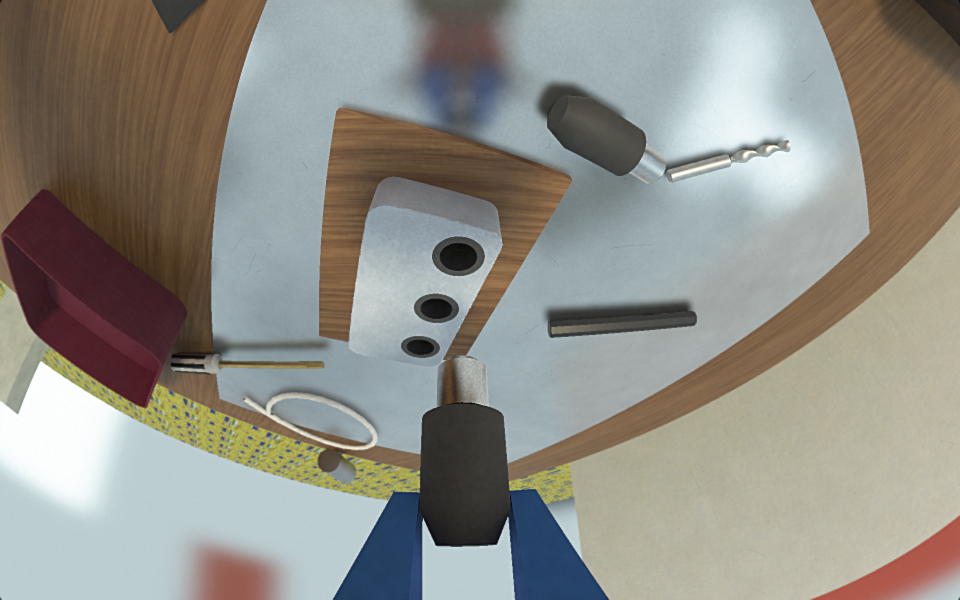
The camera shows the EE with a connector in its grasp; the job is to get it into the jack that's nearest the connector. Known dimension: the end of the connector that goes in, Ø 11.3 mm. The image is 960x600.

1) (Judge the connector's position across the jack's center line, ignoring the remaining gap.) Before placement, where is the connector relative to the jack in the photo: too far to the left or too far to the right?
It's too far to the right.
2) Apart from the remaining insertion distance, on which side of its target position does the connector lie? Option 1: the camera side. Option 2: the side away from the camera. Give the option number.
1
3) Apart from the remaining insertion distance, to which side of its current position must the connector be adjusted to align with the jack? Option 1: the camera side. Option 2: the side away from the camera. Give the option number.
2
